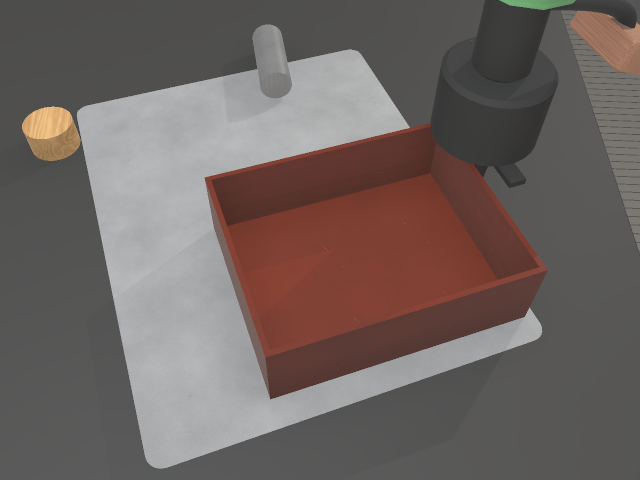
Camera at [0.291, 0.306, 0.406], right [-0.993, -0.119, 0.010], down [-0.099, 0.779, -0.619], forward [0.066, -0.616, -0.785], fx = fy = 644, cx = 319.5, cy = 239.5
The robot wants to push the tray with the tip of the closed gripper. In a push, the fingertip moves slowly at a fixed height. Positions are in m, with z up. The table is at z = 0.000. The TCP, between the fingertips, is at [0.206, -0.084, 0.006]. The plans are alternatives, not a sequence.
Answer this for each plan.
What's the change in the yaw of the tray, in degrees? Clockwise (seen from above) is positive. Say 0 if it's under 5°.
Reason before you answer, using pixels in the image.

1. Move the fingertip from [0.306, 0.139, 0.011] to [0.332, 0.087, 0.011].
Center of mass: [363, 254]
Path: [321, 416] to [292, 340]
Looking along the push, its line passes 0.071 m left of the center of mass.
Pushing on the left turns it clockwise.
Answer: 16

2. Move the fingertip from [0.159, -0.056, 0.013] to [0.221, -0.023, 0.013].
Center of mass: [363, 254]
Path: [529, 208] to [453, 232]
The line of the push goes through the center of mass.
That leaves almost no lever to turn it.
Answer: 0

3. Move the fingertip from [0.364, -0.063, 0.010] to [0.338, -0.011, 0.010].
Center of mass: [363, 254]
Path: [280, 181] to [303, 232]
Looking along the push, its line passes 0.033 m right of the center of mass.
Pushing on the right turns it counterclockwise.
Answer: -12

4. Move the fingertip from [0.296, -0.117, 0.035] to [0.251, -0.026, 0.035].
Center of mass: [363, 254]
Path: [367, 122] to [418, 207]
Looking along the push, its line passes 0.052 m left of the center of mass.
Pushing on the left turns it clockwise.
Answer: 22

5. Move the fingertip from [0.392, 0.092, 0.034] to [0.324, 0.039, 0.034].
Center of mass: [363, 254]
Path: [201, 320] to [312, 266]
Looking along the push, its line passes 0.001 m left of the center of mass.
That leaves almost no lever to turn it.
Answer: 0

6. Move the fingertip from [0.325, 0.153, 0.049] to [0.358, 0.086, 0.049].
Center of mass: [363, 254]
Path: [286, 409] to [251, 306]
Looking along the push, its line passes 0.095 m left of the center of mass.
Pushing on the left turns it clockwise.
Answer: 17

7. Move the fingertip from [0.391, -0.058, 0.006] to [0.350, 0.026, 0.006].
Center of mass: [363, 254]
Path: [248, 185] to [281, 271]
Looking along the push, its line passes 0.060 m right of the center of mass.
Pushing on the right turns it counterclockwise.
Answer: -27

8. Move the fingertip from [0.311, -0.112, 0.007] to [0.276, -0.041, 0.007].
Center of mass: [363, 254]
Path: [348, 149] to [383, 213]
Looking along the push, its line passes 0.036 m left of the center of mass.
Pushing on the left turns it clockwise.
Answer: 13
